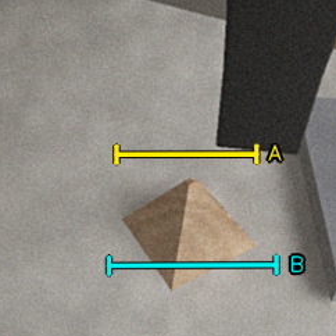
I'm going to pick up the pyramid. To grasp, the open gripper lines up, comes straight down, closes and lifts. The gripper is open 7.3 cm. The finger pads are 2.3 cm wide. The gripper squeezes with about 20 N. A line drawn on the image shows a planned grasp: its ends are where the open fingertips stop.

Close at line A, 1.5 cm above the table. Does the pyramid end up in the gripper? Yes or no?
No
